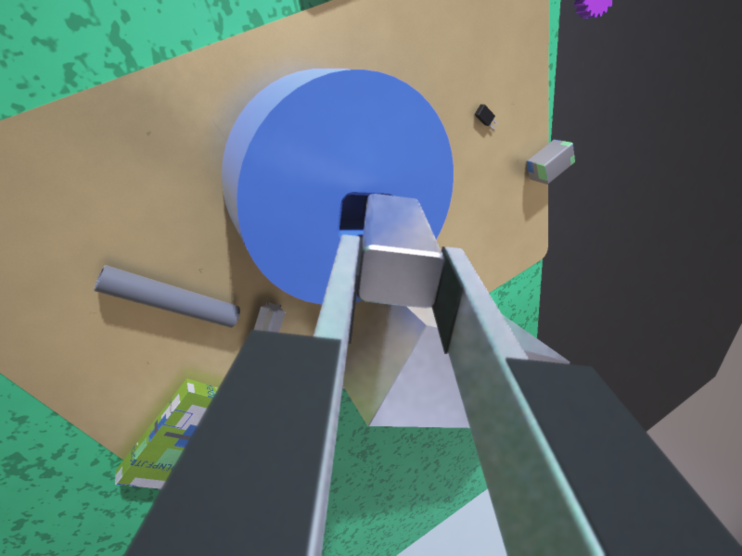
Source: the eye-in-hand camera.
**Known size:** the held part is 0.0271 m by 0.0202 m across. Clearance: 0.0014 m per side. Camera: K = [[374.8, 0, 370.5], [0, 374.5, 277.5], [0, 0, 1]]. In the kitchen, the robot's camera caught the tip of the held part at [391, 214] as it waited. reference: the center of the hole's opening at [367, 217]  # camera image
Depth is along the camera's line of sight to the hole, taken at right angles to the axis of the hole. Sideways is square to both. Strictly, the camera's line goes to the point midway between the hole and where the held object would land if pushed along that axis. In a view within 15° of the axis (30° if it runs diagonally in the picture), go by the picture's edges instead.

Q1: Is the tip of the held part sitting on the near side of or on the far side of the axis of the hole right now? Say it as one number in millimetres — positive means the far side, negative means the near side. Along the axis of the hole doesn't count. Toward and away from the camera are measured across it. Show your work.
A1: Tip at [391, 214], hole at [367, 217]
Gap along the axis ≈ 12.1 mm
Pushed straight in, it lands at [380, 208]
Its miss has a component of 6.0 px to the far side
Scale that way ≈ 1.54 px/mm
Offset = 6.0 / 1.54 = 3.9 mm
Answer: 3.9
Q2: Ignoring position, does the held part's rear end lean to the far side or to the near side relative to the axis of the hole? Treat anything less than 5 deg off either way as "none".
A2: Near side
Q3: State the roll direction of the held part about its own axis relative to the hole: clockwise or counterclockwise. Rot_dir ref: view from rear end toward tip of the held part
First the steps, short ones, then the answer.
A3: Across its tip, its midline runs from [367, 211] to [415, 217]
Matched to the hole, that would run from [367, 210] to [415, 218]
So it's rolled about 2° counterclockwise
Answer: Counterclockwise
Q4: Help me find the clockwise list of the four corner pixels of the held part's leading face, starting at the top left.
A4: [369, 194], [418, 200], [412, 234], [365, 229]
